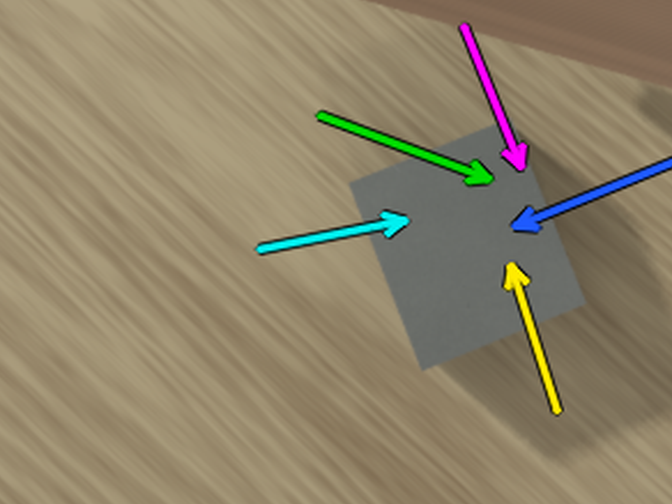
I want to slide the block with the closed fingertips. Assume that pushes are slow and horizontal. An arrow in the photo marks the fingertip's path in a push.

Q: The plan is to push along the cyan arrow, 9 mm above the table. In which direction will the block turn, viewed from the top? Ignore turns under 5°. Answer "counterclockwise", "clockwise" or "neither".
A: clockwise
